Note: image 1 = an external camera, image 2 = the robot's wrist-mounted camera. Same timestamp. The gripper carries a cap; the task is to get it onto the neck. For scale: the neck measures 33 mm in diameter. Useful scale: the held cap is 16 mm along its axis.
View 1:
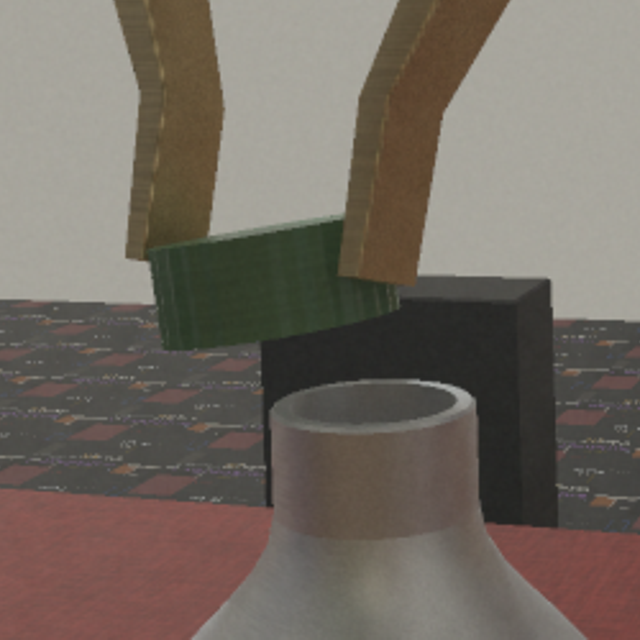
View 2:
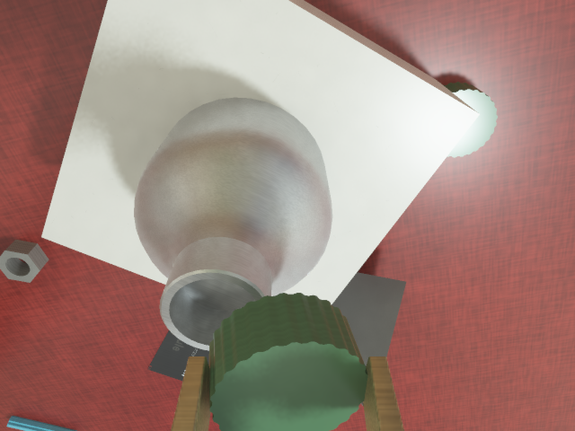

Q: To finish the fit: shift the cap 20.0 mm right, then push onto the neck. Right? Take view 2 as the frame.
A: Not yet. That move goes the wrong way. Swing the cap's tail end 10 degrees left, pivoting on its leading end. Move the cap 20.0 mm left. Then guide it straight on.

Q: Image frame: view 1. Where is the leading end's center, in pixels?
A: (282, 327)

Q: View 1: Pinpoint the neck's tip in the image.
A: (373, 402)

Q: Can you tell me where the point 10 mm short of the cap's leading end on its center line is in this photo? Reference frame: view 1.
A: (272, 267)

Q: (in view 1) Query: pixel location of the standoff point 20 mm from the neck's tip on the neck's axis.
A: (369, 278)

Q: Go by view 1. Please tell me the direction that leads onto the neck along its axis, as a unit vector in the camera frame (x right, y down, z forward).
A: [0.03, 1.00, 0.03]

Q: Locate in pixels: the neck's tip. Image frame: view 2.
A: (214, 314)

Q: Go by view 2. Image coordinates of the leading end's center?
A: (281, 346)

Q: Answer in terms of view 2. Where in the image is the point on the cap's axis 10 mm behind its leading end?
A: (287, 376)

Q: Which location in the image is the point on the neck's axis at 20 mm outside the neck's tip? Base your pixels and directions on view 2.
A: (203, 370)

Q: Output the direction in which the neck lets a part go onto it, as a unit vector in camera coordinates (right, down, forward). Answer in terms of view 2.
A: [0.00, -0.51, 0.86]

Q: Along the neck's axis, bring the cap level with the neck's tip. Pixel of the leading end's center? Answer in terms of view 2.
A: (281, 320)

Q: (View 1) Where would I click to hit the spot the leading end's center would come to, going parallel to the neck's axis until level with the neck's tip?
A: (284, 387)

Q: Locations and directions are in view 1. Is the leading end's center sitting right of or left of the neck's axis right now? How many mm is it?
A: 14.5 mm left

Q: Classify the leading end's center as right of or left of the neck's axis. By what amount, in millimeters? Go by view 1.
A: 14.5 mm left

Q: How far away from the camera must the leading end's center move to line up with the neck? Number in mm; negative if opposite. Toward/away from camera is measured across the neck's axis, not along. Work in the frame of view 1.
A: -13.9

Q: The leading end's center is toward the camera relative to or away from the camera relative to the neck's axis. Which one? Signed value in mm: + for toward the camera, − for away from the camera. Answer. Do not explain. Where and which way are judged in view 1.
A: -13.9

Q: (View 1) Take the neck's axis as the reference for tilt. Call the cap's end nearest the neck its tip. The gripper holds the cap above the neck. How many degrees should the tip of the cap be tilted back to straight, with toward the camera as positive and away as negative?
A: -6°
